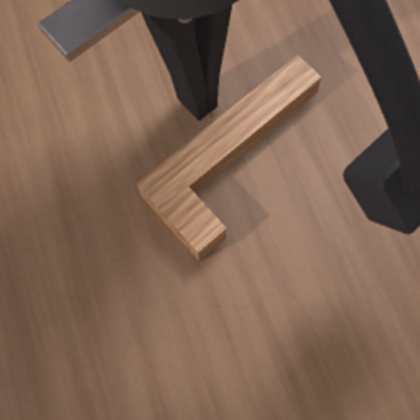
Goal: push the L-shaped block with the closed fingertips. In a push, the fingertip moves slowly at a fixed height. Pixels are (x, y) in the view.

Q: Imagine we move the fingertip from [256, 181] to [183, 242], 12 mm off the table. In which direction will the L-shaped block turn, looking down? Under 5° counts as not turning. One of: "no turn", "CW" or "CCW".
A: CW
